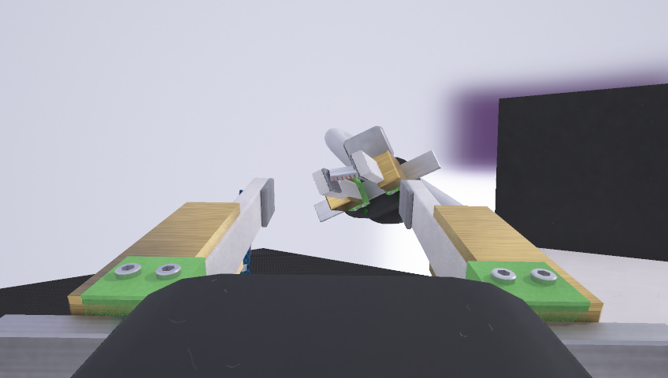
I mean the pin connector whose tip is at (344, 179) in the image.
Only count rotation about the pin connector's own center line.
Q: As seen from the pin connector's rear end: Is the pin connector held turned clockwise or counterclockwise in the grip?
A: counterclockwise
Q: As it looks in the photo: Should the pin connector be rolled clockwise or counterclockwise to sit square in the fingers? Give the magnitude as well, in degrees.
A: 20° counterclockwise
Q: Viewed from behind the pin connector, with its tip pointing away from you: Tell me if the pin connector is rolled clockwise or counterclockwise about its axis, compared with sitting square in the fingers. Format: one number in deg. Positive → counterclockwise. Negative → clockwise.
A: 20
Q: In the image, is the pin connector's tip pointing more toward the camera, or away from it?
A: toward
